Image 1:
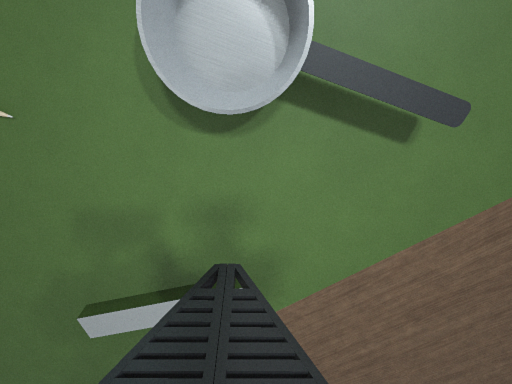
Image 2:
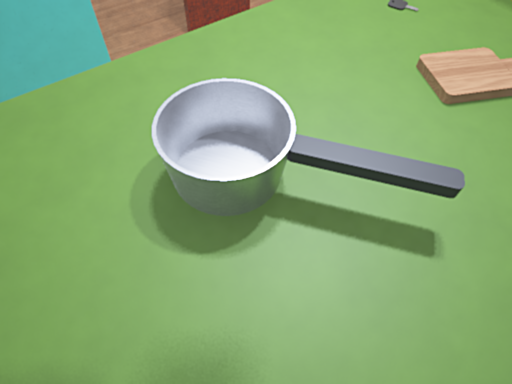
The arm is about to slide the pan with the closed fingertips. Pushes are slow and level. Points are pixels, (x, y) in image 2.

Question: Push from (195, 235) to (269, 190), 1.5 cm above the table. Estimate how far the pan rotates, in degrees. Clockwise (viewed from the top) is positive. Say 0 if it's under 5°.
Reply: -21
